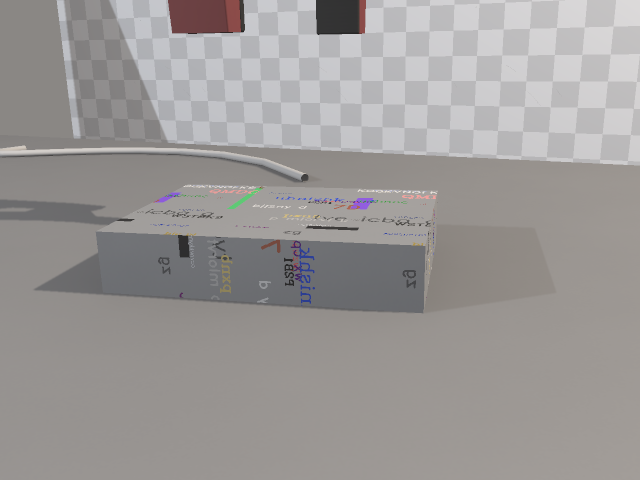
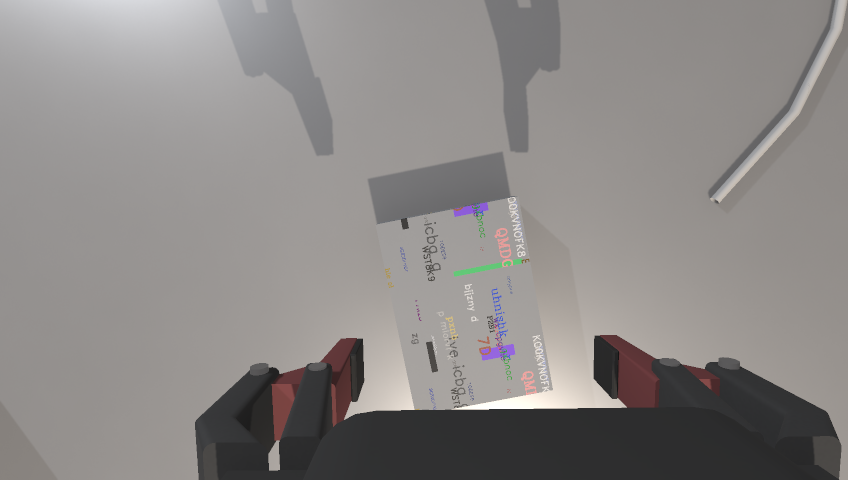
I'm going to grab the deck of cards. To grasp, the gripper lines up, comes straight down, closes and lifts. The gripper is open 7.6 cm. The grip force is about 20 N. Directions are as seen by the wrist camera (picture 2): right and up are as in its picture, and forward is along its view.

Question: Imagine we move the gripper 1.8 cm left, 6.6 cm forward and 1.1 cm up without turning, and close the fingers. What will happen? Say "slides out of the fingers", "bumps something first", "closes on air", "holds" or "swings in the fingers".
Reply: bumps something first

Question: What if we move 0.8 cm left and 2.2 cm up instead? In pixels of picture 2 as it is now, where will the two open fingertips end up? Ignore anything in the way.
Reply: (341, 293) and (570, 290)

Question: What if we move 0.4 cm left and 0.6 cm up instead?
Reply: (352, 340) and (582, 337)

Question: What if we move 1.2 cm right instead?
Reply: (400, 359) and (630, 356)

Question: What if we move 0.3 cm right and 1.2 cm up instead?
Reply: (372, 325) and (601, 322)
